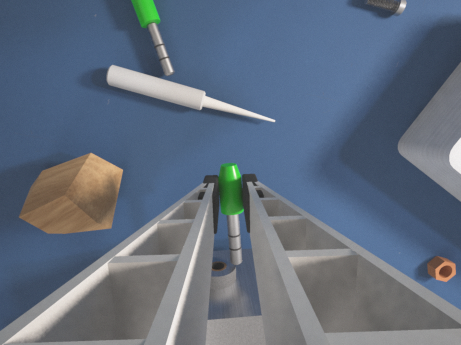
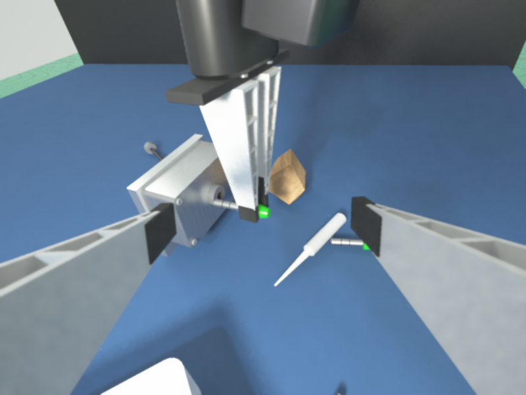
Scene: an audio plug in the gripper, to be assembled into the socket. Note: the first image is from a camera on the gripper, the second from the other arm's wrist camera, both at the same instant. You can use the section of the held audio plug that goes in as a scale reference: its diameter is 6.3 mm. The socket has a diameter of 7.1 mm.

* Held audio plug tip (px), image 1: (236, 262)
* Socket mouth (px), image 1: (217, 266)
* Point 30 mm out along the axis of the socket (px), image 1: (215, 213)
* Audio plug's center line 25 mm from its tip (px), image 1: (232, 219)
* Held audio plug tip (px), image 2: (215, 202)
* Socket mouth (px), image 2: (219, 195)
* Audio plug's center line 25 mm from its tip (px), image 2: (238, 207)
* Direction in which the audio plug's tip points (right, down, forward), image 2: [-0.91, -0.17, 0.38]
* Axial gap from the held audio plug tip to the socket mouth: 1.6 mm
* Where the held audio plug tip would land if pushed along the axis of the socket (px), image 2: (213, 201)
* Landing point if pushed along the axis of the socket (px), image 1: (236, 265)

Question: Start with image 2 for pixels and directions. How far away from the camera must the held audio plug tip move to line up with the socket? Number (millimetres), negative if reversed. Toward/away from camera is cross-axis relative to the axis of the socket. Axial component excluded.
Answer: +7.3

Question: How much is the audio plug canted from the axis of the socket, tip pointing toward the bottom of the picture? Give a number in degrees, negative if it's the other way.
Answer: +2.9

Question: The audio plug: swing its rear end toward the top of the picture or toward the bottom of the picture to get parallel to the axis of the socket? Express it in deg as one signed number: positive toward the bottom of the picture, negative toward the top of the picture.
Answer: +2.9
